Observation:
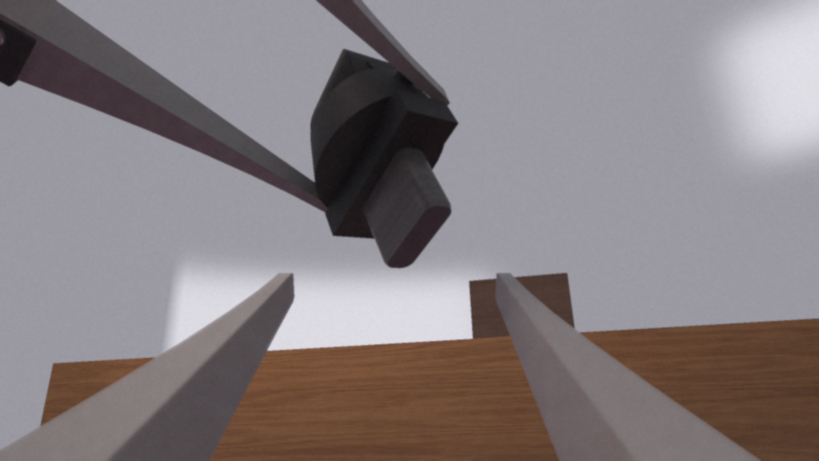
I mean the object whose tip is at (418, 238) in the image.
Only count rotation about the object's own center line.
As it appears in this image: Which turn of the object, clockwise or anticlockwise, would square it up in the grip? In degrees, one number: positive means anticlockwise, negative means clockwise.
-16
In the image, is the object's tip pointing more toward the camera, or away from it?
toward
